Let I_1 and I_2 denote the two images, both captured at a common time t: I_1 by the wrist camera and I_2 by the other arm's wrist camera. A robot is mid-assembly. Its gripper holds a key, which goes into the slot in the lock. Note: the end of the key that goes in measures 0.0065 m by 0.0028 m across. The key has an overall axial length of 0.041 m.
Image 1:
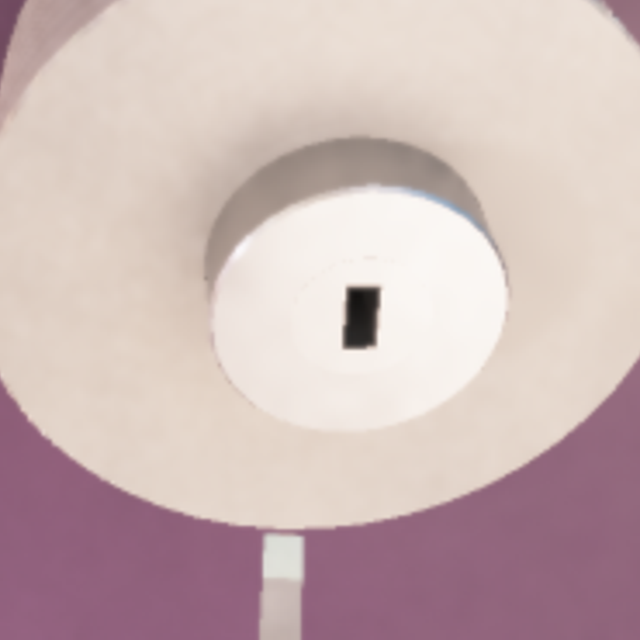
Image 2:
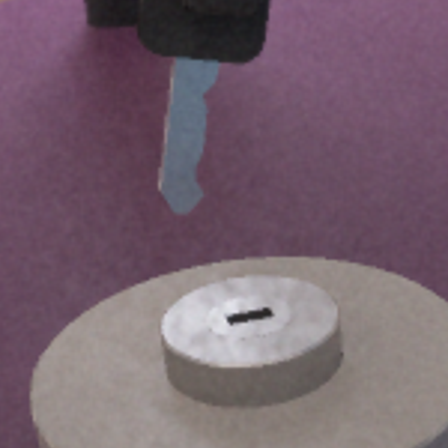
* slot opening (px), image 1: (361, 317)
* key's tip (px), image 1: (283, 547)
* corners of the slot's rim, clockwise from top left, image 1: (346, 285), (381, 284), (376, 347), (341, 349)
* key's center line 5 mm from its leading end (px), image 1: (281, 598)
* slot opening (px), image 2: (249, 316)
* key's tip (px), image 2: (179, 211)
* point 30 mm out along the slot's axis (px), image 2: (229, 122)
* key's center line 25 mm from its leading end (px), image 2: (199, 41)
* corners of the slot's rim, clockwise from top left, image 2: (224, 316), (269, 307), (274, 317), (228, 325)
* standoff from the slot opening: 14.9 mm
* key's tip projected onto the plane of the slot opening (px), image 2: (191, 300)
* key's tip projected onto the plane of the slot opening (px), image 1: (263, 387)

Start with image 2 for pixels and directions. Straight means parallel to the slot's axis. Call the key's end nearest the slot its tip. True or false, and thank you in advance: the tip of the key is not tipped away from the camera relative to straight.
True

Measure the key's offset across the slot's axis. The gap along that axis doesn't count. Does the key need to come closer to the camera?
Yes.

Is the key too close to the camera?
No.

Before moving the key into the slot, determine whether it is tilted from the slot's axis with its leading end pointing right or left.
left

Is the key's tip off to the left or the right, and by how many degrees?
The left, 13°
